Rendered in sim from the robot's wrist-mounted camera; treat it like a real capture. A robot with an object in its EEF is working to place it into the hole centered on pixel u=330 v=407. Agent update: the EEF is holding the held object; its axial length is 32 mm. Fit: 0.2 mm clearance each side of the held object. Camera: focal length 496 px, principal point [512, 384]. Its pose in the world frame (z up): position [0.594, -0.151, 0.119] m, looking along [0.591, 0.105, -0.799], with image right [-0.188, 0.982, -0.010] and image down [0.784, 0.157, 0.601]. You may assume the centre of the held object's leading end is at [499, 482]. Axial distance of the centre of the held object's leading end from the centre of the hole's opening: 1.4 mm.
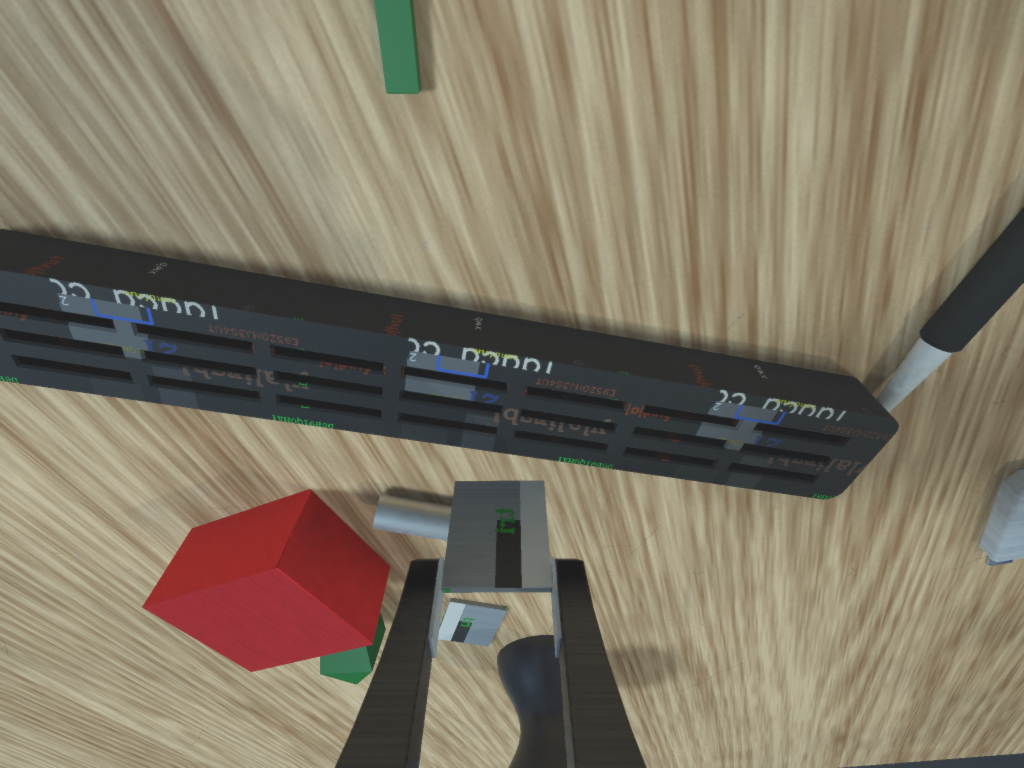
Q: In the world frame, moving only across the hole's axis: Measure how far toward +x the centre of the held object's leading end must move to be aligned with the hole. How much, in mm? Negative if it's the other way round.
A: -16.8
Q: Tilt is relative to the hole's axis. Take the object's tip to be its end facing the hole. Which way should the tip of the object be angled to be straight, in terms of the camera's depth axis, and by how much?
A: Toward the camera, 3°
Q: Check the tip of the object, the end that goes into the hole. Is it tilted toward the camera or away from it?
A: Away from it
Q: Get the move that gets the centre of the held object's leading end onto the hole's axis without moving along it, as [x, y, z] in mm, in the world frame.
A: [-16.8, -44.8, 0.0]
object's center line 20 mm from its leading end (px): [498, 544]
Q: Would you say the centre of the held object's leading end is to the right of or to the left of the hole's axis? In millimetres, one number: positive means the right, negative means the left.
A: 46.0
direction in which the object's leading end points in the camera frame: [0.00, -0.56, 0.83]
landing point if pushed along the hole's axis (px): [499, 479]
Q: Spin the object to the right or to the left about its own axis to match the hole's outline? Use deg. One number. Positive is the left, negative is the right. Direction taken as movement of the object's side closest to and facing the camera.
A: -11
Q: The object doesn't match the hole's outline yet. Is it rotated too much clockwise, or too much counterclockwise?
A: It's rotated too much counterclockwise.
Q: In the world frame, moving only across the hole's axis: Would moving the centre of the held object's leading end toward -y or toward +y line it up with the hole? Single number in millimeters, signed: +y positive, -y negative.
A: -44.8
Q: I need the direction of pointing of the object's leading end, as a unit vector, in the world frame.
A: [0.05, 0.00, -1.00]
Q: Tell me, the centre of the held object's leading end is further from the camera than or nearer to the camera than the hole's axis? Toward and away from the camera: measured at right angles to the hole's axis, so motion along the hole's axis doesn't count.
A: further
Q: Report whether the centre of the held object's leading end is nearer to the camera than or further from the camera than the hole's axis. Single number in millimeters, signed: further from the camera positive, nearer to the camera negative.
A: 13.2
